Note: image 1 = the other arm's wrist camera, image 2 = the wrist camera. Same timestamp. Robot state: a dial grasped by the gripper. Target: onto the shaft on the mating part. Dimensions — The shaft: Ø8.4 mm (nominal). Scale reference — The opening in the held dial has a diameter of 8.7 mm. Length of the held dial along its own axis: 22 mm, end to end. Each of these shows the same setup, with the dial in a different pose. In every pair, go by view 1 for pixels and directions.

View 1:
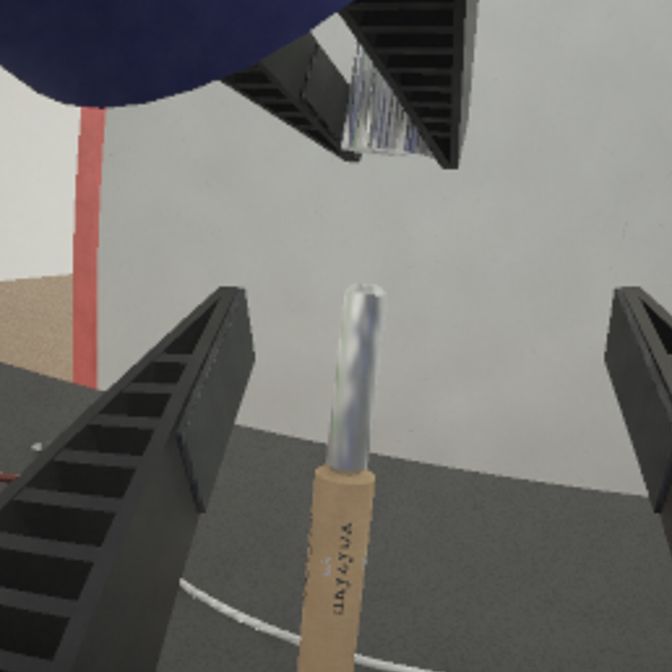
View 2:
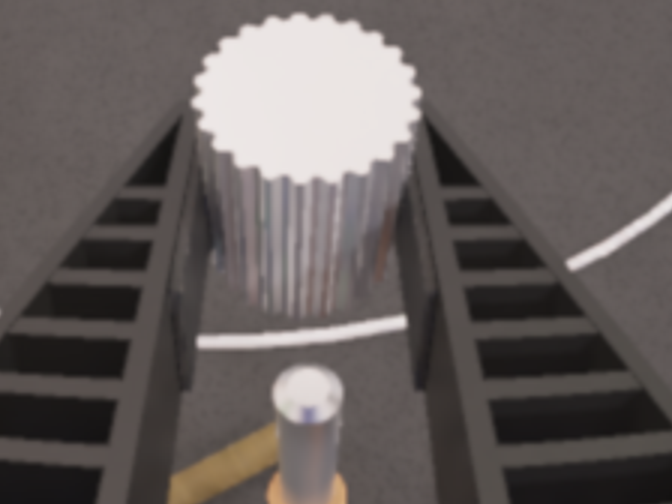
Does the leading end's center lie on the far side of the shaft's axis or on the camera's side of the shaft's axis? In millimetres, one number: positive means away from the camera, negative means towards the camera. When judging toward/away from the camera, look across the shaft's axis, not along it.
3.3
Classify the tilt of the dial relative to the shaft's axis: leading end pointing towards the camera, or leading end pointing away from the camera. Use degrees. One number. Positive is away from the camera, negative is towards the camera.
3.6
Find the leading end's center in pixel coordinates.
x=387, y=153
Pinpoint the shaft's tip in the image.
x=367, y=284
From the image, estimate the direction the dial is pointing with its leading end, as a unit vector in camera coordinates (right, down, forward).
[-0.12, 0.99, 0.05]
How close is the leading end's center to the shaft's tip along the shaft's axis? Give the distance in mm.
26.5 mm

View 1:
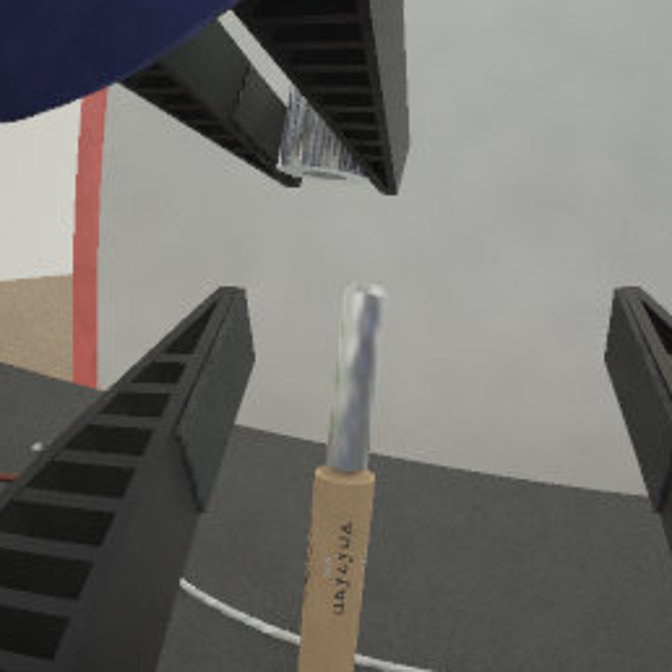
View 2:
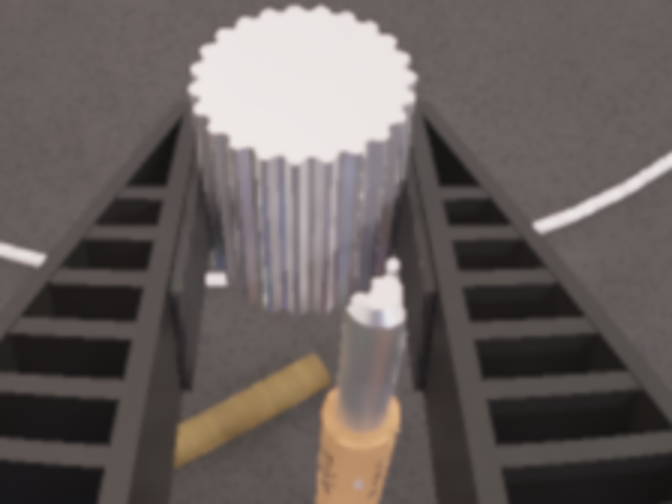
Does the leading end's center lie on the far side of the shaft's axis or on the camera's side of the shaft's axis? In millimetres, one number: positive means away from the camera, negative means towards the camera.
-0.8
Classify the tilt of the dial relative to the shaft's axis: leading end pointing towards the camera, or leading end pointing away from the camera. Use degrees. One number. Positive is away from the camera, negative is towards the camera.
-2.4
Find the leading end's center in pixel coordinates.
x=324, y=175
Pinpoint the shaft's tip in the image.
x=367, y=284
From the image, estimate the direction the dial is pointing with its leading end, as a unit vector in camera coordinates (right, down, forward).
[-0.13, 0.99, -0.06]
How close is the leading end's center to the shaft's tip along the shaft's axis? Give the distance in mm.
20.0 mm

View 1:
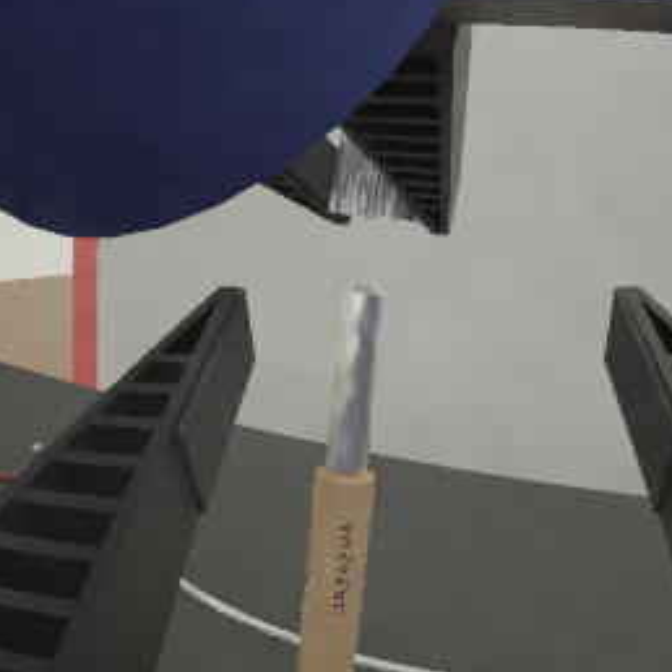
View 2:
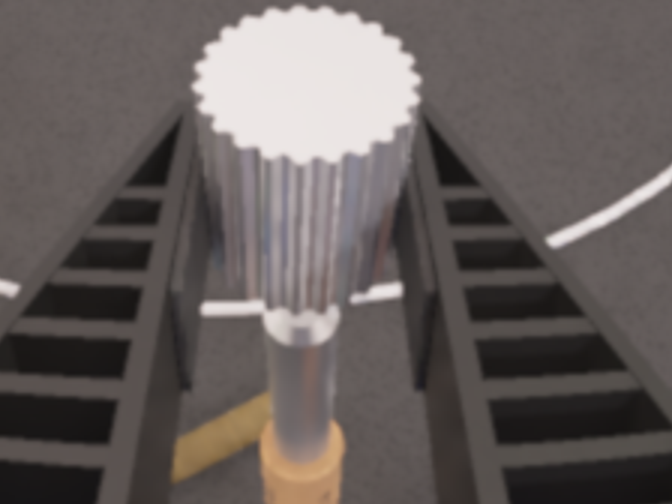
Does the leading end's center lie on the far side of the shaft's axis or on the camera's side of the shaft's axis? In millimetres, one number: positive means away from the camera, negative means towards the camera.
0.0
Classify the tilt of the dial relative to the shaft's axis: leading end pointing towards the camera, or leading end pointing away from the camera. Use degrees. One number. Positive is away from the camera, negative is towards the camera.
0.5
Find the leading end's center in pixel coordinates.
x=375, y=217
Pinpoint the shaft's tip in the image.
x=367, y=284
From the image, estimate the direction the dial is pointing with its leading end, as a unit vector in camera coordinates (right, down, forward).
[-0.15, 0.99, -0.01]
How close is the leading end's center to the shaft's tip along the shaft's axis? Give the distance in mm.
13.2 mm
